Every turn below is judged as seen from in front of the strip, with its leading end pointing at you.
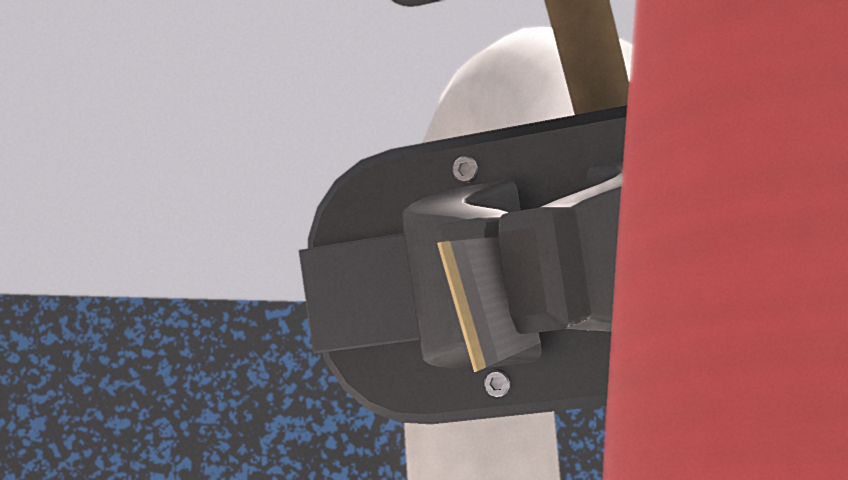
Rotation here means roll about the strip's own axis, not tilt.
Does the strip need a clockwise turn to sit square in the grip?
yes
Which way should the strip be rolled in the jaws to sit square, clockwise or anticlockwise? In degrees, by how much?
clockwise, 8°
